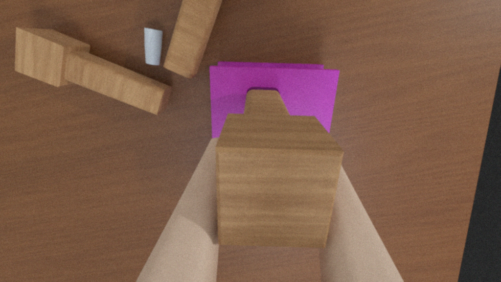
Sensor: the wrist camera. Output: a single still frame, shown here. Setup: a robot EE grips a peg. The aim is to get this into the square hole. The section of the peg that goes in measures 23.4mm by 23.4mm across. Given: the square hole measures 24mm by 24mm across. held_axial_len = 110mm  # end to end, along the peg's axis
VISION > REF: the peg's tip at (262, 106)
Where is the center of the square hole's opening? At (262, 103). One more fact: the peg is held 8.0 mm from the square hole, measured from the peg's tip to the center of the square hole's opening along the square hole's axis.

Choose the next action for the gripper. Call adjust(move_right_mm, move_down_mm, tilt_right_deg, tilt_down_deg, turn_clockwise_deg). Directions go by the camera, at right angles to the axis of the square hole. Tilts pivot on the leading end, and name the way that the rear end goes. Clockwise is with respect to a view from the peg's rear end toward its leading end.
adjust(0.0, 0.0, 0, 0, 0)
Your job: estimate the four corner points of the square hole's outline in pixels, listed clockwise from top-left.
(246, 86), (280, 87), (277, 120), (245, 119)
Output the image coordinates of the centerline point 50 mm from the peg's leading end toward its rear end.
(265, 131)
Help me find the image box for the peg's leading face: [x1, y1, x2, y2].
[245, 89, 280, 123]
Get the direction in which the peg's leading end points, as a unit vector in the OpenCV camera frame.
[0.02, -0.38, 0.92]
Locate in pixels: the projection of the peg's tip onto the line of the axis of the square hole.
(262, 106)
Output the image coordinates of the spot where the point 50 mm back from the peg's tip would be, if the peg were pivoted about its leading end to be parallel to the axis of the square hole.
(265, 131)
